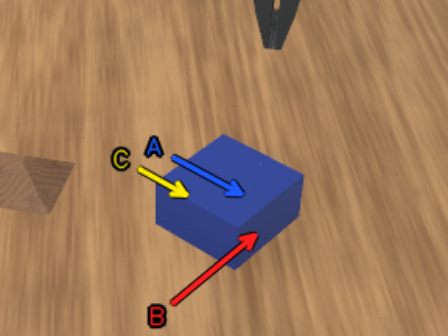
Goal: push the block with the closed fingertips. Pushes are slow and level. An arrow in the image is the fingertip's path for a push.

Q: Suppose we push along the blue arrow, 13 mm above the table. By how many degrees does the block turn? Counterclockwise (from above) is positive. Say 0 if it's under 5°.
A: -30
